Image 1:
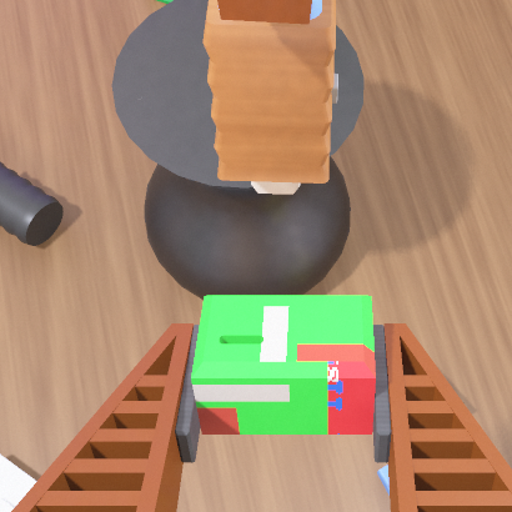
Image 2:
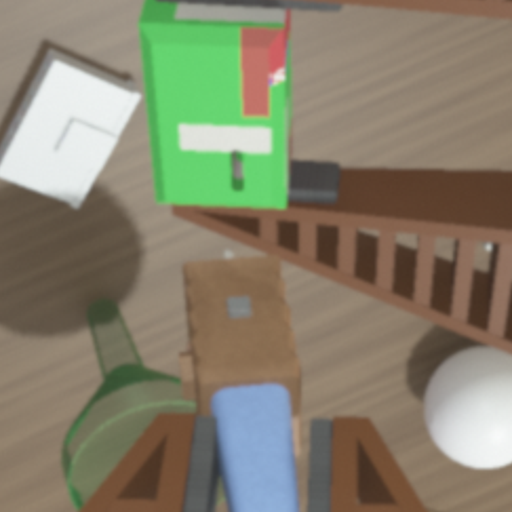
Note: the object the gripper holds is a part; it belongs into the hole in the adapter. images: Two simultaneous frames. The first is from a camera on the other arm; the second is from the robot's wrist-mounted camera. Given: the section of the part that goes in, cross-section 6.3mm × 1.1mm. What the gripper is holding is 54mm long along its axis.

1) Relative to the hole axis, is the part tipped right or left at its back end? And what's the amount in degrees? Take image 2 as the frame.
right, 10°

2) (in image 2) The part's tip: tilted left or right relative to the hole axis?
left

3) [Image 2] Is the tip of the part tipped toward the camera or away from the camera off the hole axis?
away

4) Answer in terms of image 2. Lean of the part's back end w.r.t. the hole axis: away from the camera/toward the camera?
toward

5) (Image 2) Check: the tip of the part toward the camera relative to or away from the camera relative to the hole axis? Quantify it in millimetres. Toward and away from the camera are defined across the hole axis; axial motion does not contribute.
toward, 7.3 mm

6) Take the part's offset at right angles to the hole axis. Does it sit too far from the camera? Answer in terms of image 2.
No.

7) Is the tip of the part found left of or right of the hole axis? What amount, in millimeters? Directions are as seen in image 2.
right, 0.7 mm

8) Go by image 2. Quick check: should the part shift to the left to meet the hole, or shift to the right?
It should shift to the left.

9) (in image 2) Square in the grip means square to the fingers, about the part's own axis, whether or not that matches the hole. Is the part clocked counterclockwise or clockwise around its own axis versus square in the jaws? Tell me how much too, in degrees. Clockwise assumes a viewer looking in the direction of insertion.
0°

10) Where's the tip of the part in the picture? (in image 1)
(275, 191)

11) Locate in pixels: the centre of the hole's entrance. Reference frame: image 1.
(241, 339)

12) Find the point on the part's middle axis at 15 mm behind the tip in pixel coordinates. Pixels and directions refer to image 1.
(273, 97)

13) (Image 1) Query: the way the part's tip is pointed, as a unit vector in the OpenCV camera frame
[-0.04, 0.53, 0.85]

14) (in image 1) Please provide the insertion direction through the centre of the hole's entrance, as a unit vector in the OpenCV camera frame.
[0.00, 0.68, 0.74]

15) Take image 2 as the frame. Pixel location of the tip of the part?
(228, 266)

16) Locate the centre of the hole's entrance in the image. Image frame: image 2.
(237, 171)

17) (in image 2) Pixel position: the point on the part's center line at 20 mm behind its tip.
(244, 374)

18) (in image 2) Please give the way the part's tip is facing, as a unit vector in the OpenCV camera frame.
[-0.14, -0.71, 0.69]

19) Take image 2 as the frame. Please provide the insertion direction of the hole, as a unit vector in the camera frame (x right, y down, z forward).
[0.04, -0.74, 0.67]

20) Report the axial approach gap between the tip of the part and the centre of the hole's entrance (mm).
29.3 mm

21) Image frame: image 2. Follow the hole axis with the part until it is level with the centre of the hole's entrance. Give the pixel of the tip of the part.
(248, 128)

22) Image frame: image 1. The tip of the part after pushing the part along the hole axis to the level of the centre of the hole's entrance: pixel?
(285, 347)

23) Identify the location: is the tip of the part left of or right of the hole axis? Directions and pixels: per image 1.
right

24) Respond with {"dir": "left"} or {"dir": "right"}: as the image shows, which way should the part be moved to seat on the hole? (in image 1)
{"dir": "left"}
